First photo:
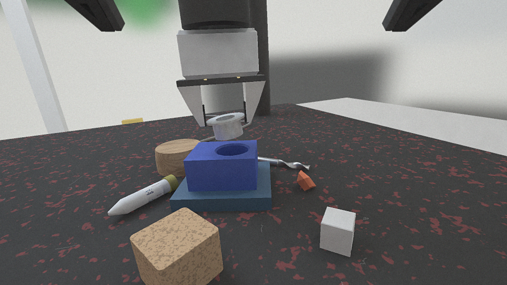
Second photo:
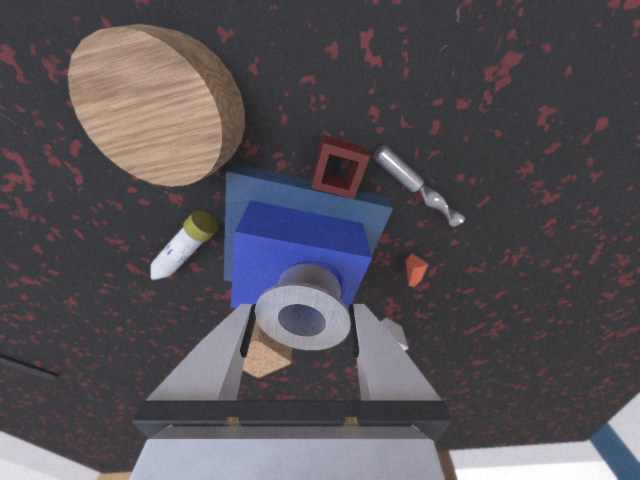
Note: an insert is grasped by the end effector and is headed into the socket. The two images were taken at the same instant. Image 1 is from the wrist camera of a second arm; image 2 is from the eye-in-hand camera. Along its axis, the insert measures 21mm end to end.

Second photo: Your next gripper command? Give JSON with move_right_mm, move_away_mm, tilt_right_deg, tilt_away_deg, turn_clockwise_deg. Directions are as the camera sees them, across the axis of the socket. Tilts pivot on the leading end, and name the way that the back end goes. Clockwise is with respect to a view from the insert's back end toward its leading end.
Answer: {"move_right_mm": 1.7, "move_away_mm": 11.9, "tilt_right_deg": 7, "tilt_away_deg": 1, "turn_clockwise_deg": 0}
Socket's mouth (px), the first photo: (232, 149)
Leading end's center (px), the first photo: (229, 135)
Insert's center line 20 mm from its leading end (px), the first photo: (225, 118)
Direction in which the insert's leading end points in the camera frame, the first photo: [0.18, 0.93, 0.32]
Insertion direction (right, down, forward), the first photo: [0.06, 0.94, 0.32]
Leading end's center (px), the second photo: (309, 288)
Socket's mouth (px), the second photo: (312, 286)
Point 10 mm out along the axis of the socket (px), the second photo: (312, 299)
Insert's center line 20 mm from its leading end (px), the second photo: (302, 319)
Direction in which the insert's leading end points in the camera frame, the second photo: [0.13, -0.55, 0.82]
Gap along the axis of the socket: 12.8 mm
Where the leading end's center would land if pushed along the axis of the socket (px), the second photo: (310, 271)
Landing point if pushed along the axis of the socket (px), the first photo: (230, 145)
